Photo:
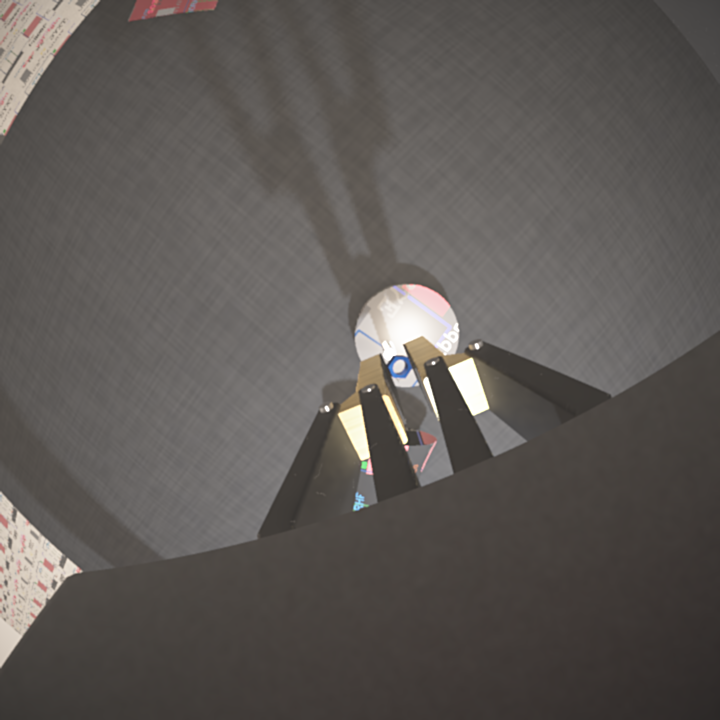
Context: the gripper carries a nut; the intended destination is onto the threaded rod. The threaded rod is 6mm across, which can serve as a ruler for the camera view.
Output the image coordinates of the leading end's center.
(397, 365)

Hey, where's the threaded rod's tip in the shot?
(389, 354)

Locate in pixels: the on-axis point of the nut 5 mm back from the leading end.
(400, 367)

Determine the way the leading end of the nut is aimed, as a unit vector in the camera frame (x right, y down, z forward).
[-0.19, -0.19, 0.96]

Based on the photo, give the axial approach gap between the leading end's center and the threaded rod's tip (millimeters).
7 mm

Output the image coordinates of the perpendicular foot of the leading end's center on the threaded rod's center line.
(391, 357)

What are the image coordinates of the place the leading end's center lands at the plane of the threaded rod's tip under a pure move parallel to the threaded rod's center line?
(396, 361)

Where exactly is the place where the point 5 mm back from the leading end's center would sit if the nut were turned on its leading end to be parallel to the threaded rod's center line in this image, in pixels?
(398, 368)

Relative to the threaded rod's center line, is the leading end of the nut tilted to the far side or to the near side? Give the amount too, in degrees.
far side, 1 deg

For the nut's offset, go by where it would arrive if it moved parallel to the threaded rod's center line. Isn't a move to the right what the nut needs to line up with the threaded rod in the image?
No

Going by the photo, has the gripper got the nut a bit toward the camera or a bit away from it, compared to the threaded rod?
A bit away from the camera, 4 mm.

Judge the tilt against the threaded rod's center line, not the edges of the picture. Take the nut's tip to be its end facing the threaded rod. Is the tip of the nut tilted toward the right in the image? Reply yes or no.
no

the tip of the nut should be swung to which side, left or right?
right
